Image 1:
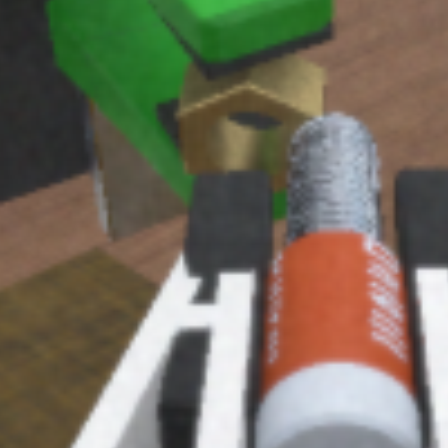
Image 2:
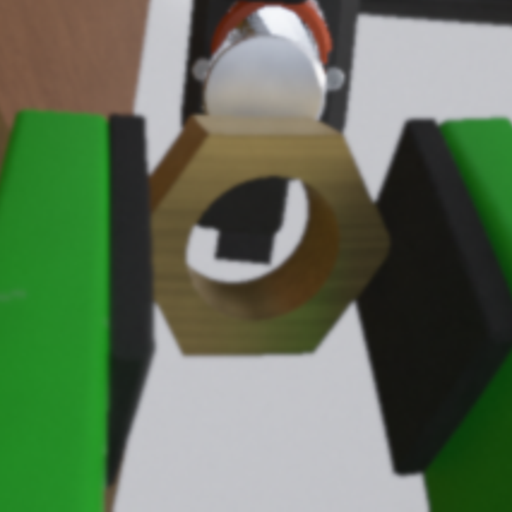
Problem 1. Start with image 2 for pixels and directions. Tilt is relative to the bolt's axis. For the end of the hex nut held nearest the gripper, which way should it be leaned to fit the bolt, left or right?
left

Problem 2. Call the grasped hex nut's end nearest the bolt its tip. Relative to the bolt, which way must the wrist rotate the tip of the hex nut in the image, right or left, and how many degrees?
Right, 15 degrees

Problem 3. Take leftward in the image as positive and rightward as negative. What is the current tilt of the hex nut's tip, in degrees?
15°

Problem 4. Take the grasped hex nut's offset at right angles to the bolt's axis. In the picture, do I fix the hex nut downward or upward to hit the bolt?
Fix it upward in the picture.

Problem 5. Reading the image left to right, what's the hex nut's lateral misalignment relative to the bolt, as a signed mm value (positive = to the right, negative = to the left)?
-1.4 mm
